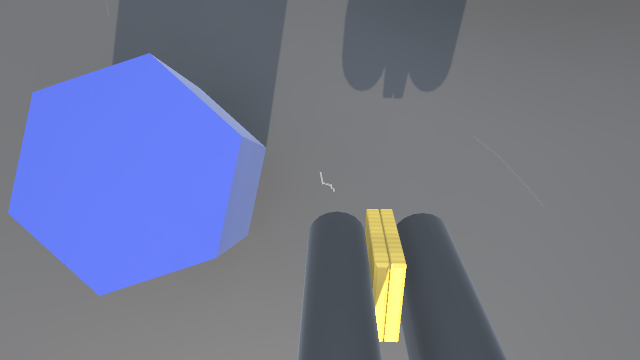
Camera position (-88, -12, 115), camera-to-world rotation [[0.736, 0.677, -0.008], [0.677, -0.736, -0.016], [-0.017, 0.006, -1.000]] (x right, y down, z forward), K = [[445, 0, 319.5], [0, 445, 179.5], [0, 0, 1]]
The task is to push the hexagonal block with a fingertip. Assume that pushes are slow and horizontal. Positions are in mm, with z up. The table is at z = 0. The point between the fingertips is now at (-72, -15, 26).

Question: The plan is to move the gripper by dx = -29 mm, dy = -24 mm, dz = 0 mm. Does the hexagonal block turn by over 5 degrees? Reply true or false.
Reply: true
